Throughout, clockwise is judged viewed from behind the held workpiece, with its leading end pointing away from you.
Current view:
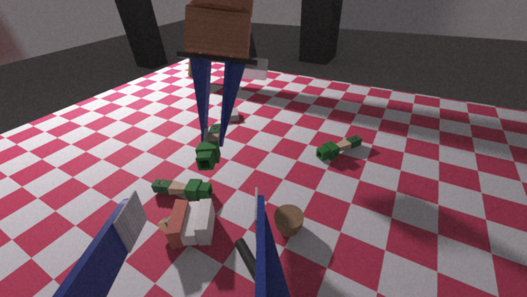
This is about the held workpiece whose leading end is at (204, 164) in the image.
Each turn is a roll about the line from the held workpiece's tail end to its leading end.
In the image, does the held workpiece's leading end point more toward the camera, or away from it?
toward

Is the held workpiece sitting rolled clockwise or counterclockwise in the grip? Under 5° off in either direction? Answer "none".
clockwise
